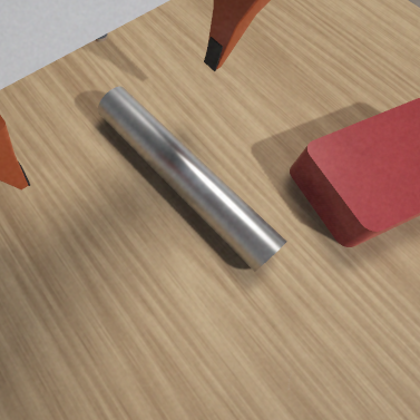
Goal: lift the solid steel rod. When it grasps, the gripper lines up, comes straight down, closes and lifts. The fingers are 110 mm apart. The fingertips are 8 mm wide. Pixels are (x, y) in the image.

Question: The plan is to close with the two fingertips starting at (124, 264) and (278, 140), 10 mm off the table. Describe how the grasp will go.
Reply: It's held firmly, and lifts cleanly.
